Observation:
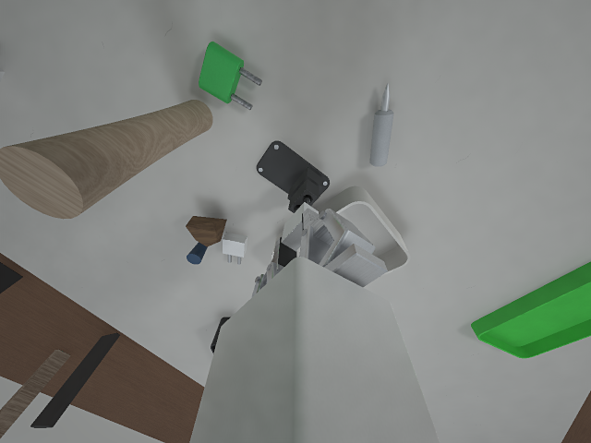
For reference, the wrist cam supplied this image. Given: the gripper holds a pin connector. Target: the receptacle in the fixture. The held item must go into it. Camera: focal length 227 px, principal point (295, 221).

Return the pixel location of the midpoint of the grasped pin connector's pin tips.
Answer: (302, 205)
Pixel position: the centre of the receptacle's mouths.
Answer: (303, 204)
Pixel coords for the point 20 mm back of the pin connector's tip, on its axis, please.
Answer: (301, 218)
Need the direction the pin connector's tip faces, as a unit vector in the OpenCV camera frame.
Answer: [0.09, -0.57, 0.81]
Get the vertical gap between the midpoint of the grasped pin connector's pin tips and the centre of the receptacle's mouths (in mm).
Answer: 0 mm
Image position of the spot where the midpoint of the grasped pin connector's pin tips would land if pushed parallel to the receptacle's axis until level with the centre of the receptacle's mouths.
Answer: (302, 204)
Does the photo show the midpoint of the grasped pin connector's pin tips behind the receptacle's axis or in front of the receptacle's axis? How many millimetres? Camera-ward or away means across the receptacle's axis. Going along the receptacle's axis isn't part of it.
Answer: Behind, 1 mm
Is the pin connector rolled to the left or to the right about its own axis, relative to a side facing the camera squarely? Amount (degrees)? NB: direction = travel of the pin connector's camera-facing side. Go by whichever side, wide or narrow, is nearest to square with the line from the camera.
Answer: Right, 32°
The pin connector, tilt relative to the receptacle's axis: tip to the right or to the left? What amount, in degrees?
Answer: 0°
